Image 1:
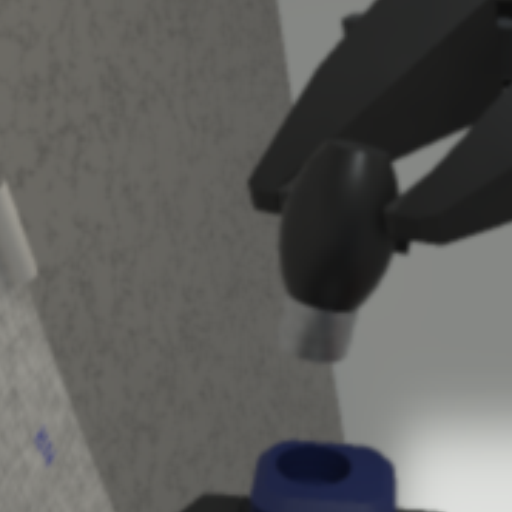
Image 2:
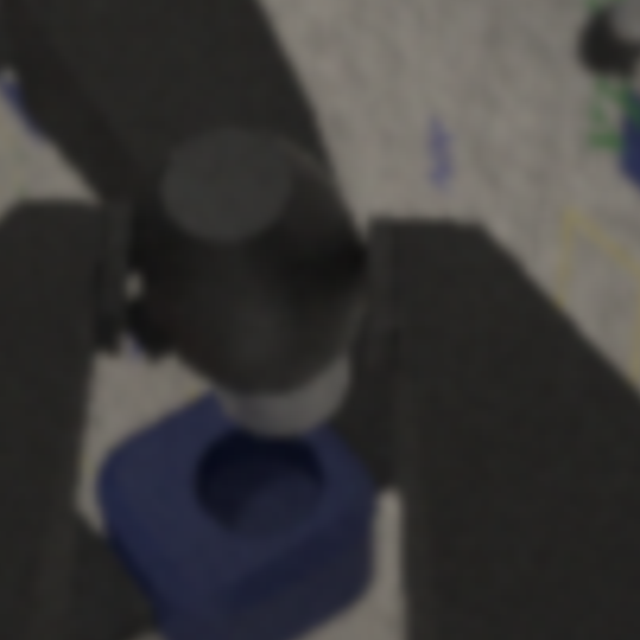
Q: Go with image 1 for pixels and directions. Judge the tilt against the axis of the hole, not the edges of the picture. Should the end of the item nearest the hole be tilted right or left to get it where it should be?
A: right

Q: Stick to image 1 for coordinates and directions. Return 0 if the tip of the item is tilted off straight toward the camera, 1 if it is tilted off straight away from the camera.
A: 0

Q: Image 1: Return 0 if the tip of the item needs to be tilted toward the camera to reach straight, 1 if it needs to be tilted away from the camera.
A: 1

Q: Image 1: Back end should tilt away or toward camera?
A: toward

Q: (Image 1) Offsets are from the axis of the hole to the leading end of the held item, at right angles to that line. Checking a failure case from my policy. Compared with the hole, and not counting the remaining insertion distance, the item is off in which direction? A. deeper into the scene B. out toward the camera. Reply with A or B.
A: A

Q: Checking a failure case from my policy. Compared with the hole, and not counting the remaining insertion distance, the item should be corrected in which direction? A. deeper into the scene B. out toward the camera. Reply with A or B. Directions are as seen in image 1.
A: B

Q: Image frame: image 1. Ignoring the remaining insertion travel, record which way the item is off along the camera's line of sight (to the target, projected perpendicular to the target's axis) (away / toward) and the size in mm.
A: Away, 3 mm

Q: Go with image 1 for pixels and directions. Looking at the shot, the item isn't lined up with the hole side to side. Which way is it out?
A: Left
